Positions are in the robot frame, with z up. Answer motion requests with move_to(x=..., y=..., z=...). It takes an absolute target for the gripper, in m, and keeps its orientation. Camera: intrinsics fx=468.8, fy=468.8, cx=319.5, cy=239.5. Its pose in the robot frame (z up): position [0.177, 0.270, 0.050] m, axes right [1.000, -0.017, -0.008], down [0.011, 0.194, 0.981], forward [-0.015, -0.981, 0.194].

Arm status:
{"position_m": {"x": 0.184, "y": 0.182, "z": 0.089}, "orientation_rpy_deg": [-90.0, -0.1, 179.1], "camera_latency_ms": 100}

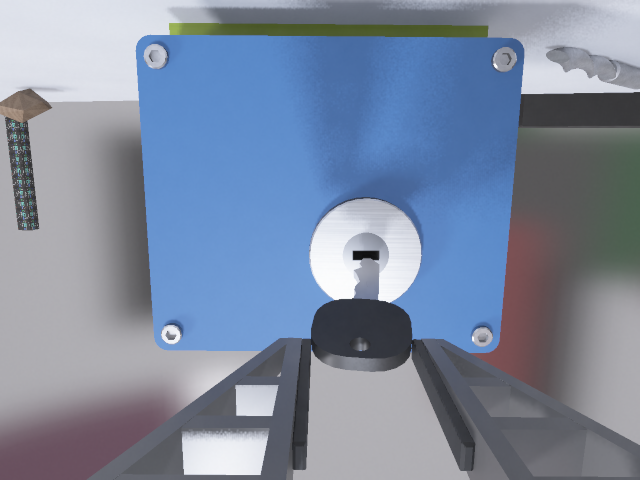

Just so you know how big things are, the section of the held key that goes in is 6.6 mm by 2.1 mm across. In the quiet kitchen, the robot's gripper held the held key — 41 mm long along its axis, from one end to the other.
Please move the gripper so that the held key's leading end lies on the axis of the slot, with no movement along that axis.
move_to(x=0.184, y=0.182, z=0.088)
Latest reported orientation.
[-90.0, -0.1, 179.1]
